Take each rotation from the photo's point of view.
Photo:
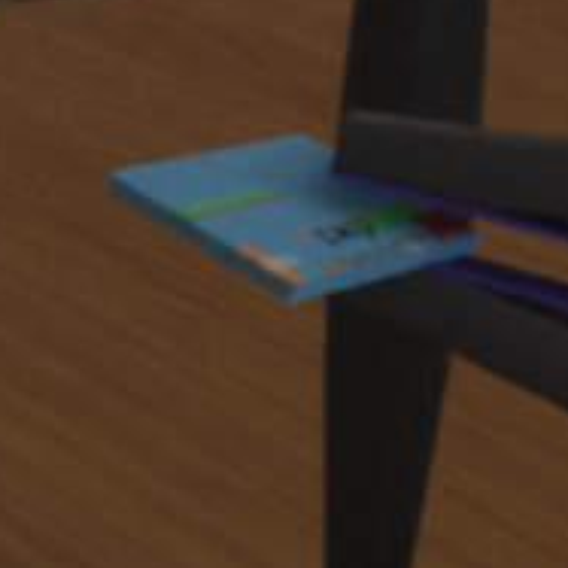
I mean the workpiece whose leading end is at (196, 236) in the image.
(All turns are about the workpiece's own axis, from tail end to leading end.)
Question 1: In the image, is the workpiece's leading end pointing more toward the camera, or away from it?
toward

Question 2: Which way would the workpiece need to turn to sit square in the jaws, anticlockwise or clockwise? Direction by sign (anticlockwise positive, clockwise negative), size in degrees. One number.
10

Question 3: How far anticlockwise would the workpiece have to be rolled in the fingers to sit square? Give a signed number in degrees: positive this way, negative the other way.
10
